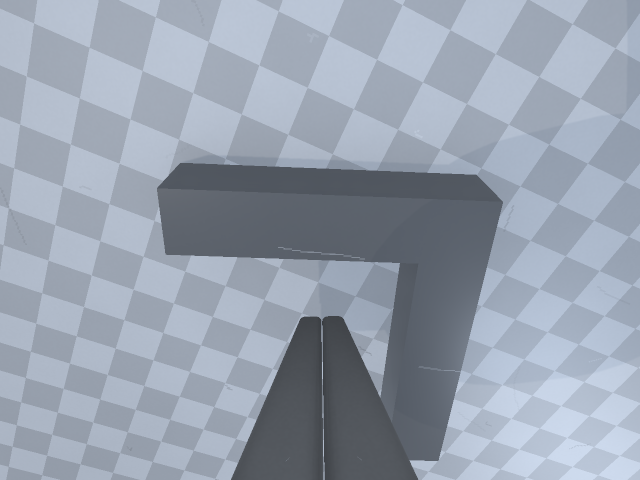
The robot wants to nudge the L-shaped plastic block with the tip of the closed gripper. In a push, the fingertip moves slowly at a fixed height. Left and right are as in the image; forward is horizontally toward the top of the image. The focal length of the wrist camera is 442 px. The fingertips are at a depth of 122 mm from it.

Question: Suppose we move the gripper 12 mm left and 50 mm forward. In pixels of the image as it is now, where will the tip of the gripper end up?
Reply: [267, 164]

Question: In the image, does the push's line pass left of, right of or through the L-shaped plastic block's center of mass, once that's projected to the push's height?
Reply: Left of it

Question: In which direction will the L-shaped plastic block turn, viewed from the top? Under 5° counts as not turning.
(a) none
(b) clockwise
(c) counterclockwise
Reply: b
